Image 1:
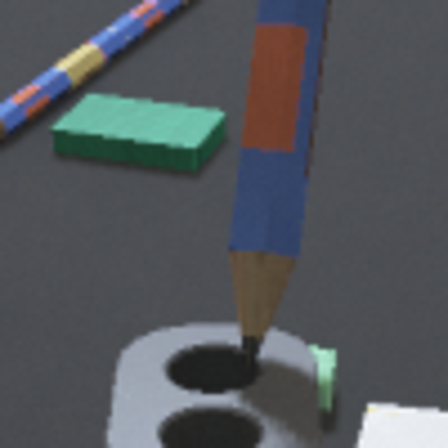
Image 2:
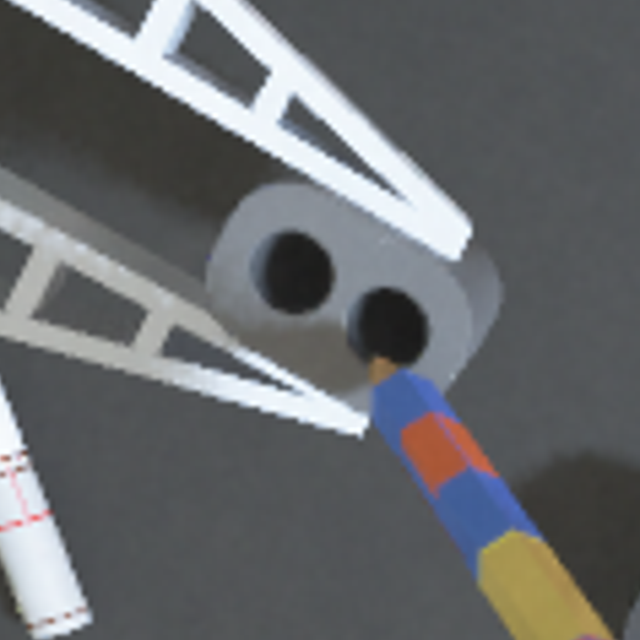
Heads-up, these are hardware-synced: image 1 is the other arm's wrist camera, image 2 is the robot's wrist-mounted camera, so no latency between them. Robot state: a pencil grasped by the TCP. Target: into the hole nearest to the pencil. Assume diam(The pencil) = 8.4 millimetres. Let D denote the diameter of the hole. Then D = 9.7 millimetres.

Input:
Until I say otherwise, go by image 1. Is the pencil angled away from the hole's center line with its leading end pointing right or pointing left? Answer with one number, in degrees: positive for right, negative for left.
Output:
-8
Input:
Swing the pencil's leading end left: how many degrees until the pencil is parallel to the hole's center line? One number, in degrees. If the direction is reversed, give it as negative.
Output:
-8
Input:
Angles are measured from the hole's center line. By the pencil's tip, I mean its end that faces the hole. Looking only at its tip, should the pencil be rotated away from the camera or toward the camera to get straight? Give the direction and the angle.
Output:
Away from the camera, 32°
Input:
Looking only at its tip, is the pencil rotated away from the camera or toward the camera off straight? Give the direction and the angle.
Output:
Toward the camera, 32°
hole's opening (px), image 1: (214, 367)
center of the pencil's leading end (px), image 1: (249, 364)
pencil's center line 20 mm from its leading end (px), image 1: (273, 172)
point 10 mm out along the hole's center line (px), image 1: (212, 281)
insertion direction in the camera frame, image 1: [0.00, 0.83, 0.56]
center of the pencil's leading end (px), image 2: (371, 356)
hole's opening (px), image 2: (386, 329)
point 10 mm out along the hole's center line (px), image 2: (376, 336)
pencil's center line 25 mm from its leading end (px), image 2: (440, 457)
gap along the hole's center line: 0 mm
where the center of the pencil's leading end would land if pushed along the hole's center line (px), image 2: (372, 355)
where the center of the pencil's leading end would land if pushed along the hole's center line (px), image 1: (249, 367)
